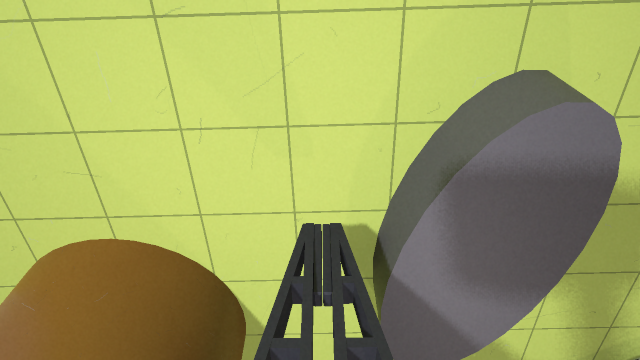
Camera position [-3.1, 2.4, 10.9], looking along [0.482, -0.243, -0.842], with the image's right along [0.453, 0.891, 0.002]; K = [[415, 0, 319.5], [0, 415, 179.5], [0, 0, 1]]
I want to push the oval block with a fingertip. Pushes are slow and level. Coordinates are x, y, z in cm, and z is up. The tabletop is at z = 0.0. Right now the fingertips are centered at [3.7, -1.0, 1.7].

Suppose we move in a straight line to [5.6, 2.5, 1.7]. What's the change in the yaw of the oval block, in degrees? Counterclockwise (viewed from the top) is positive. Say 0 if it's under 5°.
-12

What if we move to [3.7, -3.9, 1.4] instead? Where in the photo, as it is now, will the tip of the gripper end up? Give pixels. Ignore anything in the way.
[238, 256]
